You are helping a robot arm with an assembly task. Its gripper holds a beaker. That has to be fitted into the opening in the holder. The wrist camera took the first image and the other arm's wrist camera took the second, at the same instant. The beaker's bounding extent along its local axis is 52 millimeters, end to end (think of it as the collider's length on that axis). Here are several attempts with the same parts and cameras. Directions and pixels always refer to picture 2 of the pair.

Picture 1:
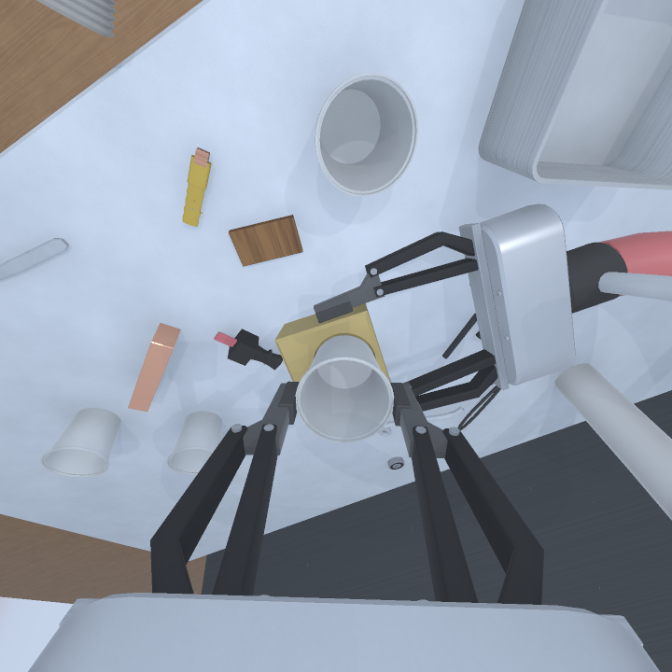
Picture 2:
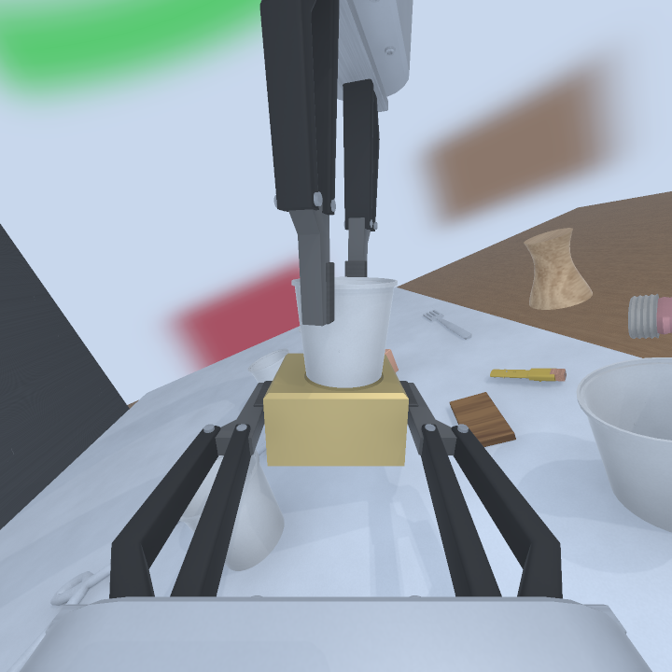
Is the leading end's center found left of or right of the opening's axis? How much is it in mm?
0.0 mm
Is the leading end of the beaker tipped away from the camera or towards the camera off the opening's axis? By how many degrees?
0 degrees
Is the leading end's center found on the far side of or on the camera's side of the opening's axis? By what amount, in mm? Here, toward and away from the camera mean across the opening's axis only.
0.0 mm

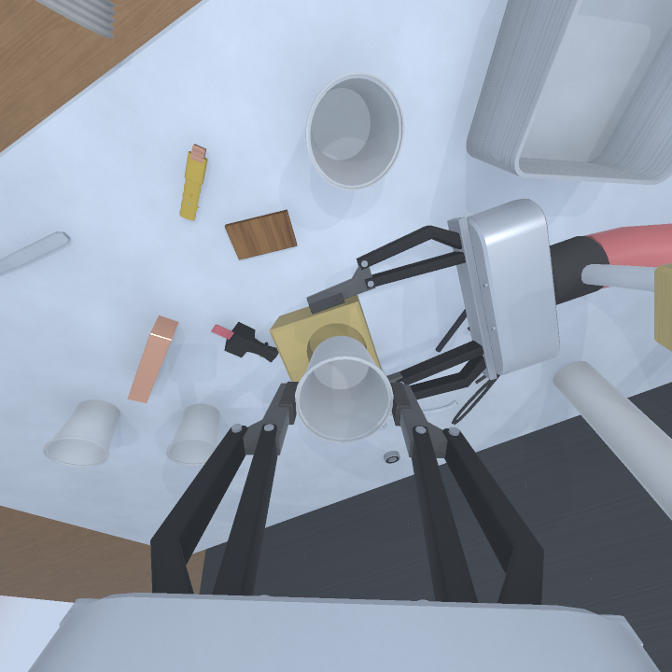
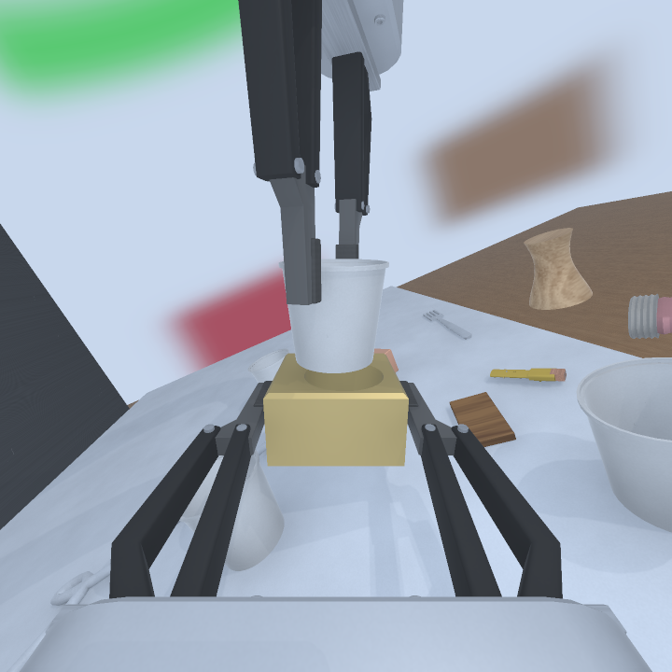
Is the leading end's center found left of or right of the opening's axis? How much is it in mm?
Left, 5.3 mm
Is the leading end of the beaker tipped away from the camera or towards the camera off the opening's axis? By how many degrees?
Away, 3 degrees
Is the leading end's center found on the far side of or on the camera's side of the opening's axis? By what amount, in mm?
Camera's side, 1.4 mm

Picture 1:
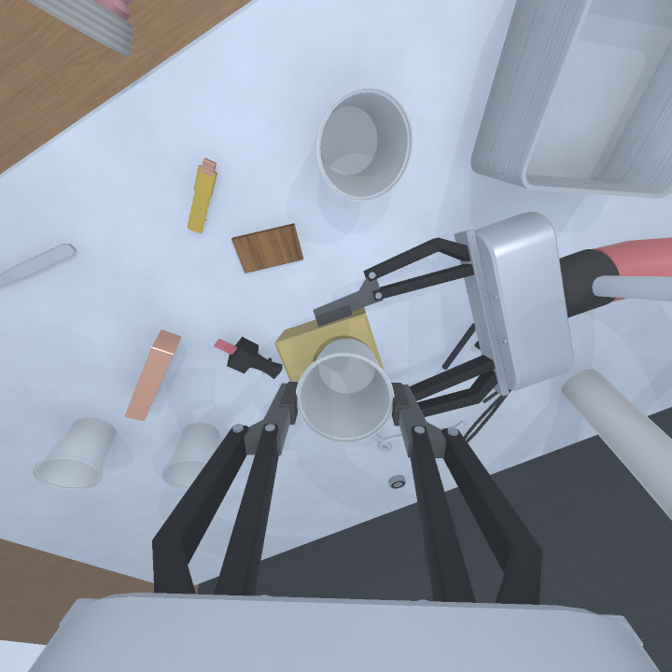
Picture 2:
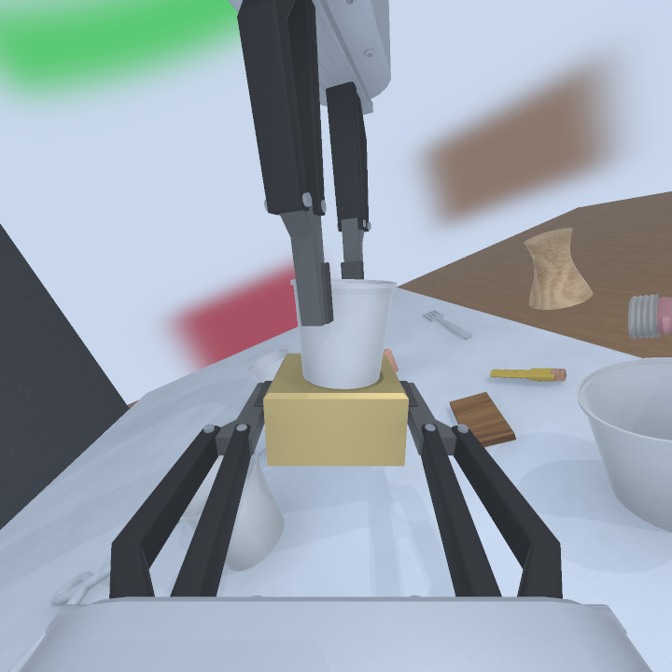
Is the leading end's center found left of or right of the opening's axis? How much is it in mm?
Left, 1.5 mm
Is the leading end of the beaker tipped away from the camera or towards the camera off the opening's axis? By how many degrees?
Towards, 2 degrees
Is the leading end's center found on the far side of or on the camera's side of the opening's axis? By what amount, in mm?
Camera's side, 1.8 mm

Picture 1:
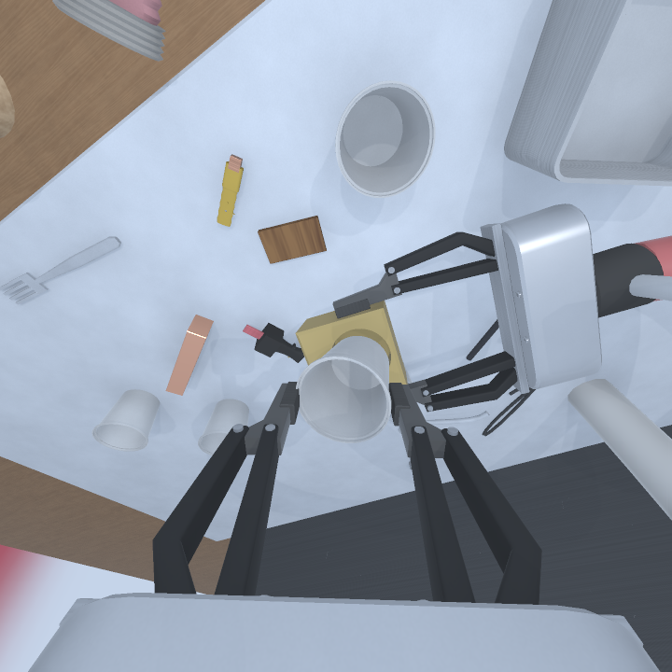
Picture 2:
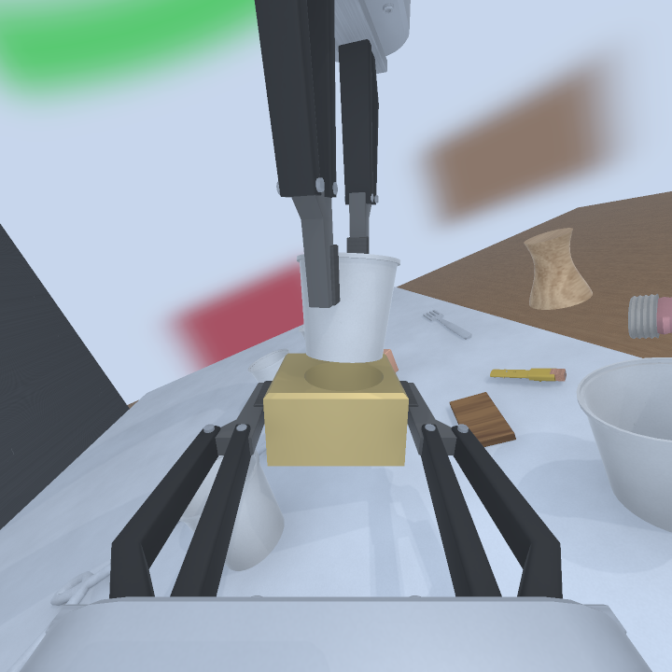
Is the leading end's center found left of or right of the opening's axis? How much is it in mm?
Right, 0.1 mm
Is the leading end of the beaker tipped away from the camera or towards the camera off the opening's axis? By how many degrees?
Towards, 7 degrees
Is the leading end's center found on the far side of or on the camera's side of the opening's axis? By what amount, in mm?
Far side, 0.1 mm
